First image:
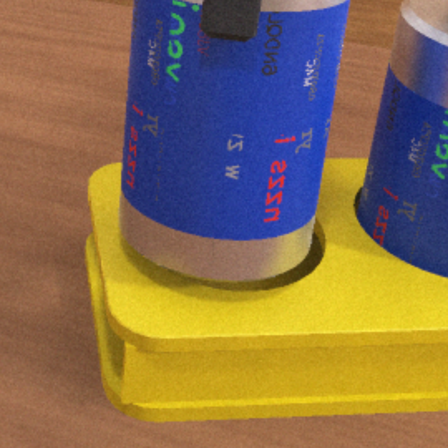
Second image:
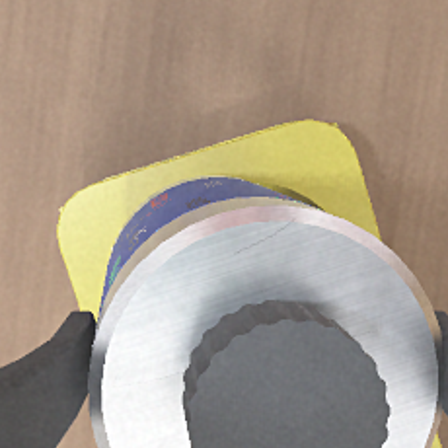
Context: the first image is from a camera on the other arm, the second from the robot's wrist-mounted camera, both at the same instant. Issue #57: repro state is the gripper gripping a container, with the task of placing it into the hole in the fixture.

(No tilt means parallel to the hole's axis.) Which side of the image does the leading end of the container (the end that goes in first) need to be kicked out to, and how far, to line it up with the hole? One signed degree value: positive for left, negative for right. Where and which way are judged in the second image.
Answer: -6°
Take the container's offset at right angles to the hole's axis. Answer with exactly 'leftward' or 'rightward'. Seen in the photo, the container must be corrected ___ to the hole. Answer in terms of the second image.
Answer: rightward
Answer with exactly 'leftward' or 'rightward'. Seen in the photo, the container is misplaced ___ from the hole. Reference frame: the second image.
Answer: leftward
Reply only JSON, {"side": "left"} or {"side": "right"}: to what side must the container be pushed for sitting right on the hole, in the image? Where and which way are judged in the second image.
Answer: {"side": "right"}
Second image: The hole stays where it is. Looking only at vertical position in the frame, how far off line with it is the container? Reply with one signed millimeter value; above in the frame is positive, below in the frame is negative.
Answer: +3.6 mm
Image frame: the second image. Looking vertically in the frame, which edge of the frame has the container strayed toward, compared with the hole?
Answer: The top edge
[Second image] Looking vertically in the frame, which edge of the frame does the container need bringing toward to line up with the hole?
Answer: The bottom edge
